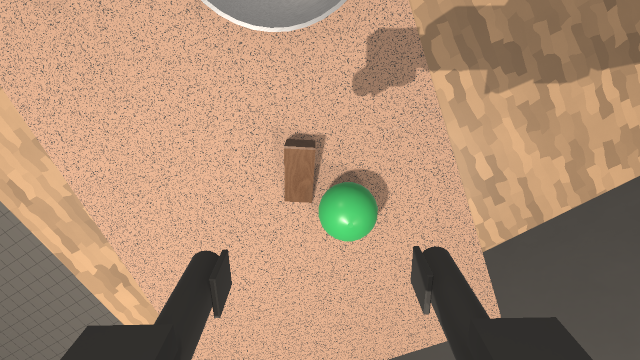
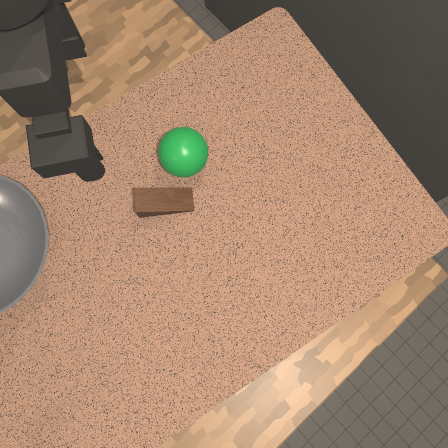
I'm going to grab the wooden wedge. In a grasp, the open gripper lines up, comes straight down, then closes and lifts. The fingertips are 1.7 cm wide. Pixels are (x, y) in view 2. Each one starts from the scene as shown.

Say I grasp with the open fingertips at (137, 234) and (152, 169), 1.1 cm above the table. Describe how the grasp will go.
A finger hits the ball on the way in.

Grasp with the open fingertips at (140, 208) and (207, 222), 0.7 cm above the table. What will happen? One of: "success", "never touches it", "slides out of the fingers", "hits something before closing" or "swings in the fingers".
hits something before closing
